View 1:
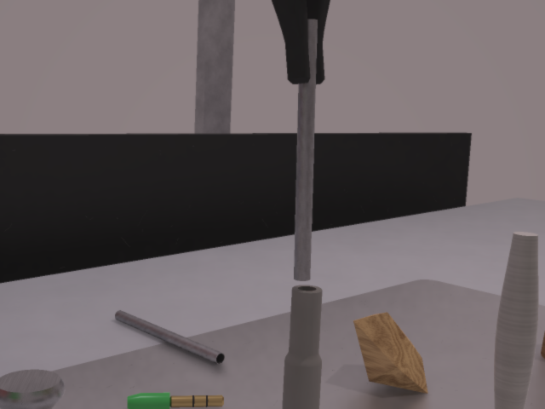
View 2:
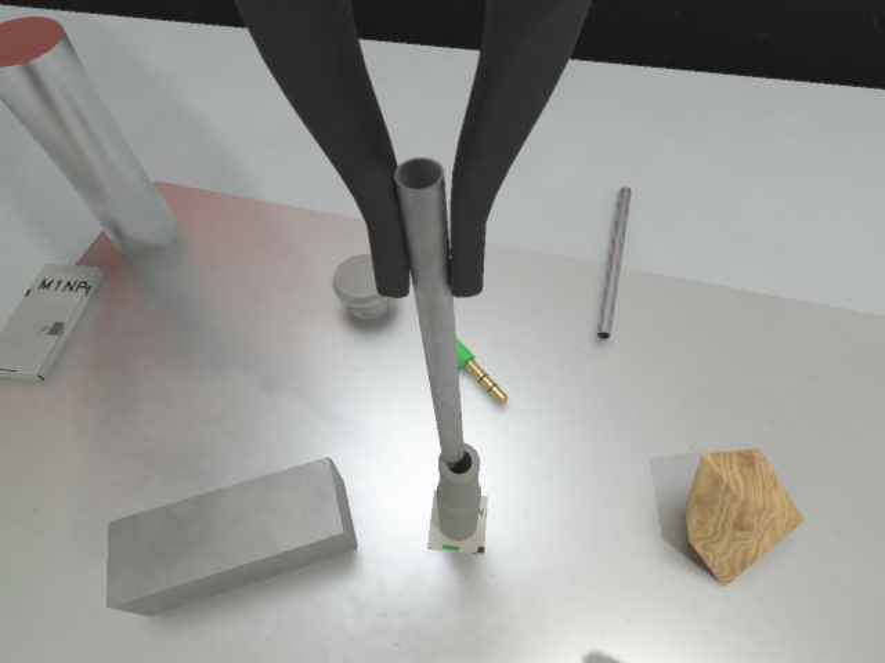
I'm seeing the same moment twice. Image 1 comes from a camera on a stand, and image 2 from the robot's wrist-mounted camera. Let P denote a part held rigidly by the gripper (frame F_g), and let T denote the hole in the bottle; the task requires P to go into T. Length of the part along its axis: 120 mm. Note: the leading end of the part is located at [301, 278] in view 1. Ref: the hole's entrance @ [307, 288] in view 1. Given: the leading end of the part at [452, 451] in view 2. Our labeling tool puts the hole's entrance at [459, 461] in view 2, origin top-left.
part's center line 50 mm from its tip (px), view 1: [304, 174]
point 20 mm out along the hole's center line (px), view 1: [309, 247]
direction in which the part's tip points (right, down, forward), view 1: [-0.02, 0.99, 0.17]
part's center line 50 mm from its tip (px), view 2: [444, 381]
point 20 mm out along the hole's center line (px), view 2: [459, 439]
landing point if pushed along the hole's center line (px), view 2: [452, 456]
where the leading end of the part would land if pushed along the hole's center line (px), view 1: [301, 288]

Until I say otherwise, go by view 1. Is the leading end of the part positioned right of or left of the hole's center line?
left

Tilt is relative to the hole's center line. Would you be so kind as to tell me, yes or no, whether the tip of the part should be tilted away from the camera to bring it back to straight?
No

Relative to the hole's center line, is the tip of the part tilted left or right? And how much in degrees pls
right, 1 deg

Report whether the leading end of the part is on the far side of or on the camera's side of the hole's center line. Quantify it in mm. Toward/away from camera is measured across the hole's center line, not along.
camera's side, 1.1 mm

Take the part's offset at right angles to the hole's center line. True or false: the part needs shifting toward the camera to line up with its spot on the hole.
False

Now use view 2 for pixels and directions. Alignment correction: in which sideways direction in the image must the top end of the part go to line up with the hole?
Right

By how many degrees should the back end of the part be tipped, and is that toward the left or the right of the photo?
2°, toward the right.
